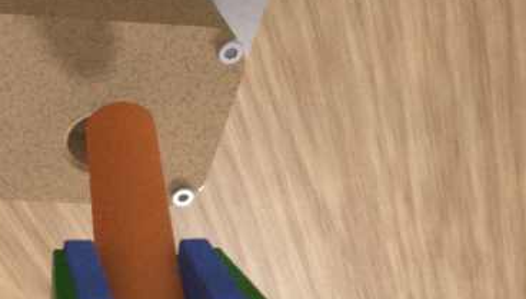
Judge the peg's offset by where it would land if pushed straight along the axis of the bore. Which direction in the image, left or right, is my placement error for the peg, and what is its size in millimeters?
Right, 6.2 mm
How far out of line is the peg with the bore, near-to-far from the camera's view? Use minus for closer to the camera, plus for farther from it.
-11.4 mm
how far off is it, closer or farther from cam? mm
closer, 11.4 mm
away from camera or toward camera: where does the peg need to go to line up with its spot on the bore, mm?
away from camera, 11.4 mm
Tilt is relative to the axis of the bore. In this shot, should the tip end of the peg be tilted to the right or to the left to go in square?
It should be tilted to the left.
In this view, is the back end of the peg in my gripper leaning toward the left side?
Yes
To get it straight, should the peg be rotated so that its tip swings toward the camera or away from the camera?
Away from the camera
